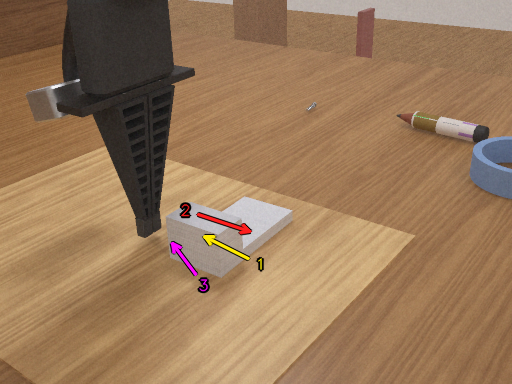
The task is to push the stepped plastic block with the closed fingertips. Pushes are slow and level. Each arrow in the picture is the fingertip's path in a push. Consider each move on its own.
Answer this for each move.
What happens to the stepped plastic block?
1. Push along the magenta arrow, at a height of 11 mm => It slides, and turns clockwise by about 15° (seen from above).
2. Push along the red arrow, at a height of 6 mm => It slides, and turns clockwise by about 40° (seen from above).
